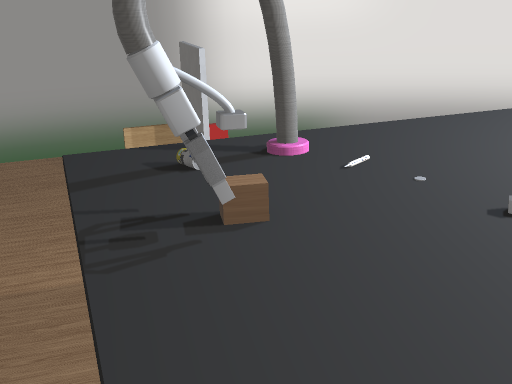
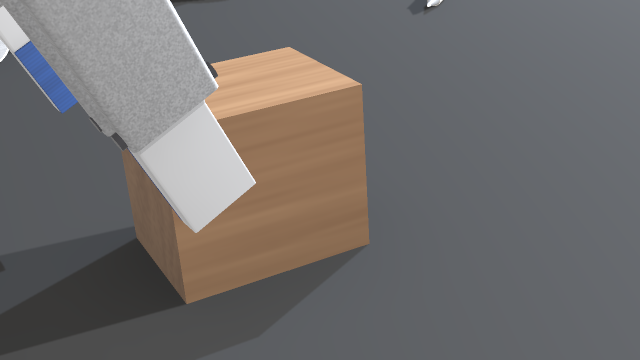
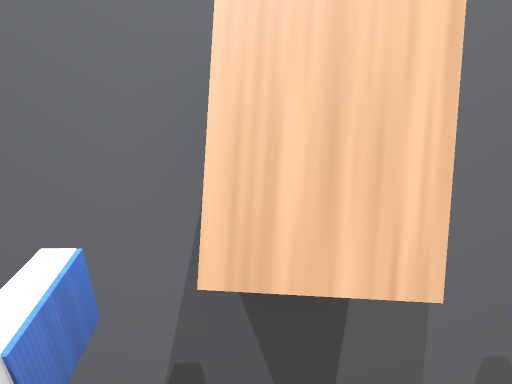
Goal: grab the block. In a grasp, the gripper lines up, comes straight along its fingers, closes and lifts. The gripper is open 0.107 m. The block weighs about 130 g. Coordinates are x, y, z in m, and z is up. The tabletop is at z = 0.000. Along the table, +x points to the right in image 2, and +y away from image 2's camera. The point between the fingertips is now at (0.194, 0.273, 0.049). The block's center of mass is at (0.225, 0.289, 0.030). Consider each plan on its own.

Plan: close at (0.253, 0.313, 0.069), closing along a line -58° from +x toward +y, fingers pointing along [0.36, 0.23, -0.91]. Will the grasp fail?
Yes

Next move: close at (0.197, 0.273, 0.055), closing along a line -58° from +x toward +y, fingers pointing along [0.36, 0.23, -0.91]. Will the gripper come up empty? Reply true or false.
false

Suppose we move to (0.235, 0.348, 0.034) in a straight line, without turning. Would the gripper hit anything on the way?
Yes
